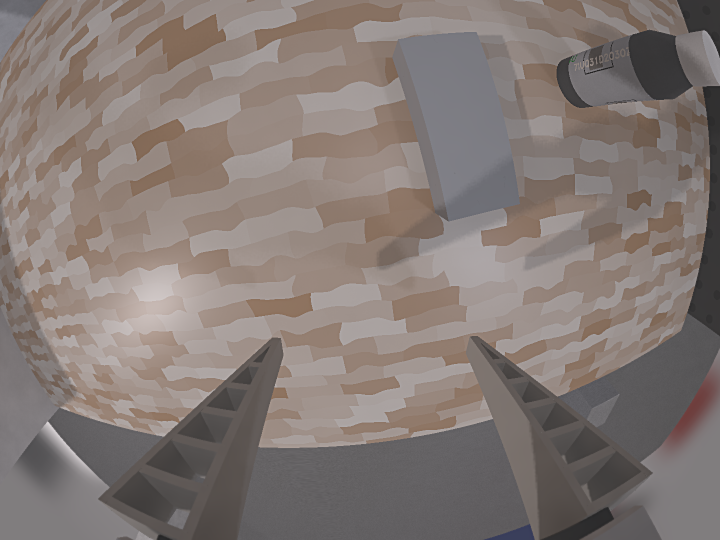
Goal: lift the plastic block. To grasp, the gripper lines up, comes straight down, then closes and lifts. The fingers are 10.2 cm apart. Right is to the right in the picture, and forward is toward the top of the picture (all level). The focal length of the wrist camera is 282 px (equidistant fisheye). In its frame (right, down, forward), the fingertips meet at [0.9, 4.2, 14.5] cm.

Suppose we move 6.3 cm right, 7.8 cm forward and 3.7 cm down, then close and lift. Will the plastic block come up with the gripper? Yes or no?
Yes

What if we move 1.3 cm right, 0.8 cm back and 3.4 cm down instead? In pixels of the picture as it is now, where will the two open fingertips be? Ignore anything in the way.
[314, 326] and [466, 324]
